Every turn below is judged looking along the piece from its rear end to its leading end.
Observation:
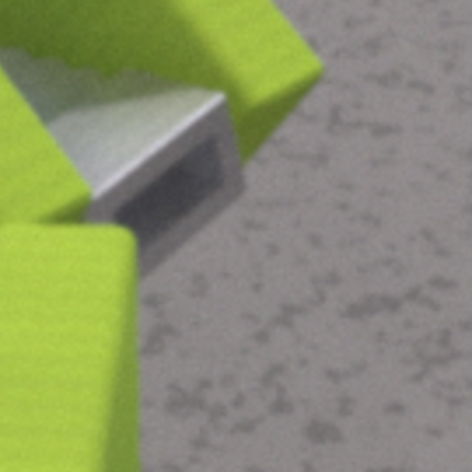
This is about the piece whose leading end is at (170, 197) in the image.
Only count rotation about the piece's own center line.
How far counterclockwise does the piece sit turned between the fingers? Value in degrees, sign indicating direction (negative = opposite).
-10
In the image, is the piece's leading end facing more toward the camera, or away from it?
Toward
